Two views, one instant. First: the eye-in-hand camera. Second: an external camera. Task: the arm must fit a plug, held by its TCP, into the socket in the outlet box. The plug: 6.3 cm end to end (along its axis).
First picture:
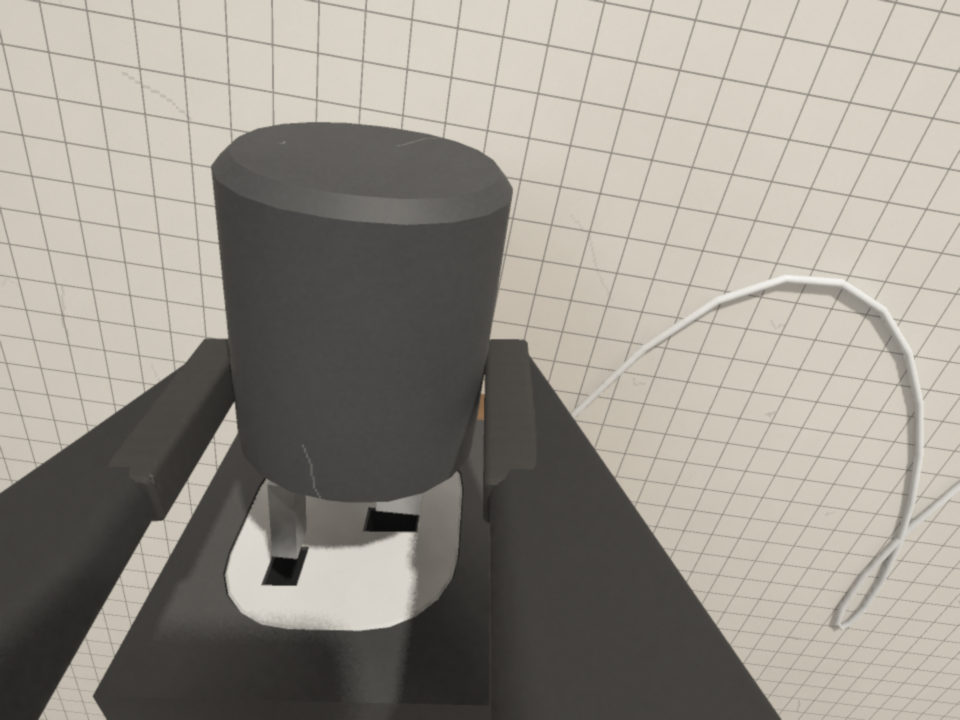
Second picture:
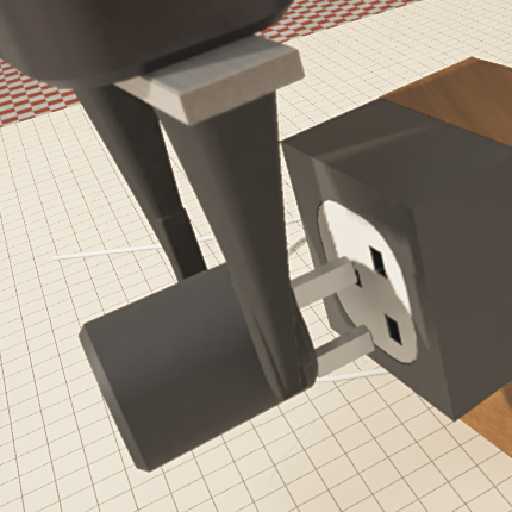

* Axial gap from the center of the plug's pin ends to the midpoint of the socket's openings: 5.0 mm
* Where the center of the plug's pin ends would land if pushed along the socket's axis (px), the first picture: (361, 521)
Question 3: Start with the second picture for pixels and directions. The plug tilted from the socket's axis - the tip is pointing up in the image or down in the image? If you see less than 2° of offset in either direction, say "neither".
Down
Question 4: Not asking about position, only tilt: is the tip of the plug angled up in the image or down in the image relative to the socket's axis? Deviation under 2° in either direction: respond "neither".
Down
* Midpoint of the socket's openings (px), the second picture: (365, 283)
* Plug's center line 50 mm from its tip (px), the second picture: (161, 375)
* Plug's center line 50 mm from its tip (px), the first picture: (367, 247)
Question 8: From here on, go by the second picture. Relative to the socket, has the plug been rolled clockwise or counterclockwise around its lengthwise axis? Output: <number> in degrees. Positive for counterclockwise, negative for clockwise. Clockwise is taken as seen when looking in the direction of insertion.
1
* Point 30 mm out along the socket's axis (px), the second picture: (267, 339)
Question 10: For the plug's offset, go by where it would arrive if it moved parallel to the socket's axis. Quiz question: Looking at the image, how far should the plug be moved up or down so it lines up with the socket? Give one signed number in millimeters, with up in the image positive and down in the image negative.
-1.6 mm
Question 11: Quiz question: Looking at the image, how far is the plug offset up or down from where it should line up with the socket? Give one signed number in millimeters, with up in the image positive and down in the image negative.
+1.6 mm
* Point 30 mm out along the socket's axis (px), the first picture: (331, 388)
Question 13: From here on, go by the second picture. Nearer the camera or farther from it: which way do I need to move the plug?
Nearer the camera.
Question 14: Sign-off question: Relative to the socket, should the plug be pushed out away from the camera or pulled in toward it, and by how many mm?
In toward the camera, 1.0 mm
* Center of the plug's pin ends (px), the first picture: (358, 502)
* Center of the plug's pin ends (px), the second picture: (345, 287)
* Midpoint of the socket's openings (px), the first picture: (352, 518)
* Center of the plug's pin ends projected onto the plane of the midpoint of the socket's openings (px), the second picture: (361, 278)
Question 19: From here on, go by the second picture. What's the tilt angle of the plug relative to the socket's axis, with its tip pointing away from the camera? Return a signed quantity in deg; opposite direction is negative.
-6
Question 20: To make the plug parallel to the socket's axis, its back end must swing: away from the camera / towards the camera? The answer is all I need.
Towards
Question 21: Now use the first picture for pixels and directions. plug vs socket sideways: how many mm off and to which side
1.5 mm, right
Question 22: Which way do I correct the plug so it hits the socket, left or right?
left
